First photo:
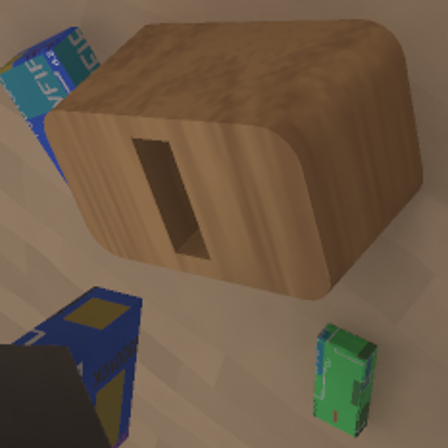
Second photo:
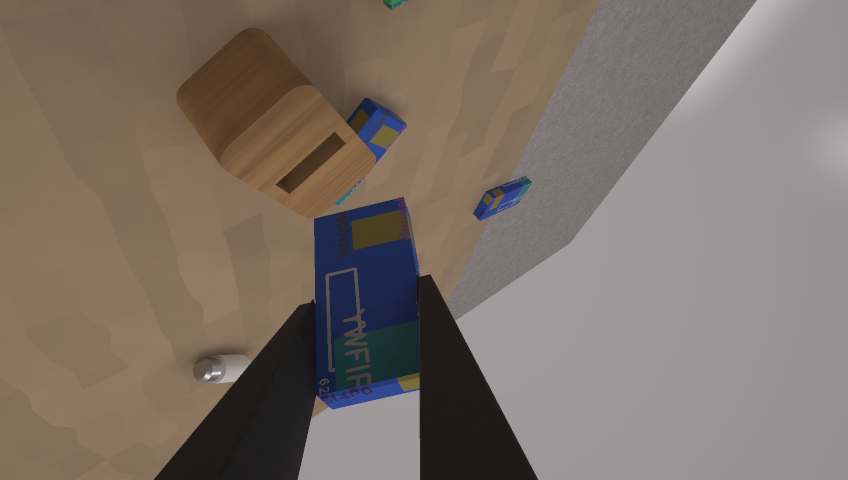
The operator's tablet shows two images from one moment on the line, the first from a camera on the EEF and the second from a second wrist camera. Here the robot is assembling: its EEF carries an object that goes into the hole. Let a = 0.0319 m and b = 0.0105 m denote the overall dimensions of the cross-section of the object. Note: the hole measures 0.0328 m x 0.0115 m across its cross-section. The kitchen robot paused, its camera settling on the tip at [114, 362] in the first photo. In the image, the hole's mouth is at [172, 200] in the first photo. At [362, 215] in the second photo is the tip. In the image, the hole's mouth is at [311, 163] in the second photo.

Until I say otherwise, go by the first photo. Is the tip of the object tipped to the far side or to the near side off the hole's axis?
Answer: Far side
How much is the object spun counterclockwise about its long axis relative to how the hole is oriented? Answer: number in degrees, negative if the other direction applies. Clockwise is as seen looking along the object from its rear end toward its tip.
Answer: -12.8
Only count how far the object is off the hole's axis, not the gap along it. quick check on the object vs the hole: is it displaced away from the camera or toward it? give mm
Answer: toward the camera, 11.0 mm
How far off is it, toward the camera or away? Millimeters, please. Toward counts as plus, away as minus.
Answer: +11.0 mm
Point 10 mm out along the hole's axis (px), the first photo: [145, 228]
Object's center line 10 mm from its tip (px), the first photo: [91, 381]
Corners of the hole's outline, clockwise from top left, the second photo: [275, 184], [334, 131], [346, 143], [289, 194]
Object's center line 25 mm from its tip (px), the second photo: [368, 273]
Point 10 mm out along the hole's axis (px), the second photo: [324, 179]
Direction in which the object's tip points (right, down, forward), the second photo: [-0.16, -0.78, 0.61]
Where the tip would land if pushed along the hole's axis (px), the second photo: [298, 136]
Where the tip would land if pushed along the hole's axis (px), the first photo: [241, 229]
